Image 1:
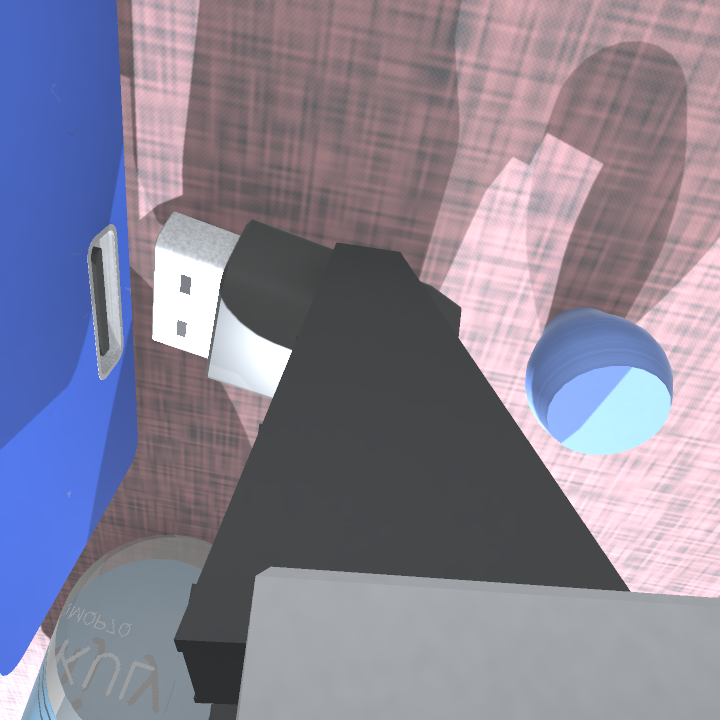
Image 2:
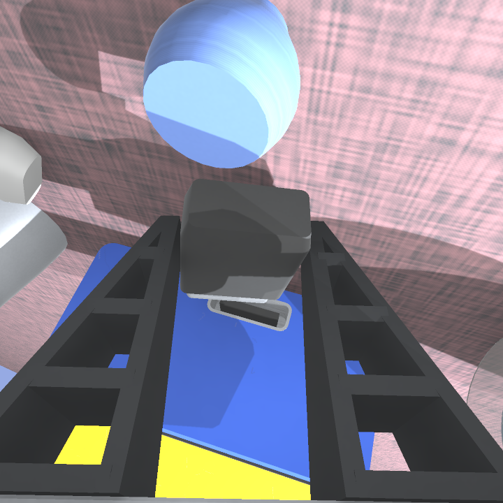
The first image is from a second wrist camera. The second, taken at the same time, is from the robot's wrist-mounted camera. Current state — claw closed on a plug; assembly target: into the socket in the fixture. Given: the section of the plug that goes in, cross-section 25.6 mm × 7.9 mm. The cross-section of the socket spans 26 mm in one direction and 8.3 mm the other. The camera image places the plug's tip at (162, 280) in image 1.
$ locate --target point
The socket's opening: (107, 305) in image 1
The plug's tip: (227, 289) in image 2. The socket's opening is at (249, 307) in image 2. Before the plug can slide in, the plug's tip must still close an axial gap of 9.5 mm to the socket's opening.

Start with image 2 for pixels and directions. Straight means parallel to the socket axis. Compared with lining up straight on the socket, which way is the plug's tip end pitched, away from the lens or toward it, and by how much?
Away from the lens, 3.2°
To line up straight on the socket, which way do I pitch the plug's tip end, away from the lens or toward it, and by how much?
Toward the lens, 3.2°
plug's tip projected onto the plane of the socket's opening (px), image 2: (228, 300)
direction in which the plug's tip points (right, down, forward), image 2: [-0.16, 0.45, 0.88]
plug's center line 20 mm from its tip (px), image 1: (278, 321)
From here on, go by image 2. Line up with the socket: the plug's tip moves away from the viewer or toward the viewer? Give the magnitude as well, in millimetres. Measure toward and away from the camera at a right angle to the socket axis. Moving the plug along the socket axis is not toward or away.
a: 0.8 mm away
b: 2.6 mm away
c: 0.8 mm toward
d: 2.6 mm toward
d
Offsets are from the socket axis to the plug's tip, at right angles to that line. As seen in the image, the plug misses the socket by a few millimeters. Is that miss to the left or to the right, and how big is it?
To the left, 6.8 mm
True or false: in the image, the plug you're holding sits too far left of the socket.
True
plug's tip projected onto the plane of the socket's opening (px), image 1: (104, 267)
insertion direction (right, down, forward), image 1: [-0.98, -0.21, -0.04]
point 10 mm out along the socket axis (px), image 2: (249, 295)
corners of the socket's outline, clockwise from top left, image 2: (216, 286), (290, 306), (283, 329), (208, 307)
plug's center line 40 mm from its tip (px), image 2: (246, 225)
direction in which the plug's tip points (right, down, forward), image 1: [-0.94, -0.33, -0.12]
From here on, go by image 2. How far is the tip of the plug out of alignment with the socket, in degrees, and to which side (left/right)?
8.0 degrees, left
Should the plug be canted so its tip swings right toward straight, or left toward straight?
Right
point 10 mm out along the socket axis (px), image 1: (165, 318)
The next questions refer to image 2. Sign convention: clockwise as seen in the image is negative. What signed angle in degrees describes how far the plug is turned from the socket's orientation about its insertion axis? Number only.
15.8
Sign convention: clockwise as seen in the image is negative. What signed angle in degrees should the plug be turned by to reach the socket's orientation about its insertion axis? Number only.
-15.8
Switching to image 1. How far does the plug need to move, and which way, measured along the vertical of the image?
6.1 mm toward the bottom
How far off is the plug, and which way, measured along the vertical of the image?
6.1 mm toward the top
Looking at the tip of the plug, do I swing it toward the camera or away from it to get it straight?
Away
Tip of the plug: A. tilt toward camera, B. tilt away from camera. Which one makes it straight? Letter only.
B
